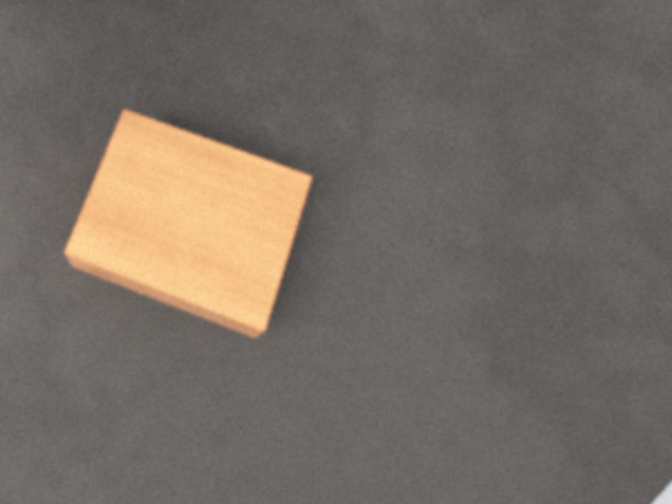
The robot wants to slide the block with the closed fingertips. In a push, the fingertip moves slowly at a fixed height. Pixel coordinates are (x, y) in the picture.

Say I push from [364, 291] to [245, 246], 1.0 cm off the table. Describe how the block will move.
It slides along with almost no turn.
